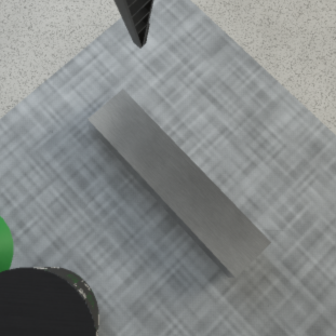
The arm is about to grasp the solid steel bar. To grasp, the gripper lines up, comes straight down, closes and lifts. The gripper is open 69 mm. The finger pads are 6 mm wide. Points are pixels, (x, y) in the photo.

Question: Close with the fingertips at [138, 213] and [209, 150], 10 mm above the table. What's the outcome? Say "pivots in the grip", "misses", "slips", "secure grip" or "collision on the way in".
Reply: secure grip
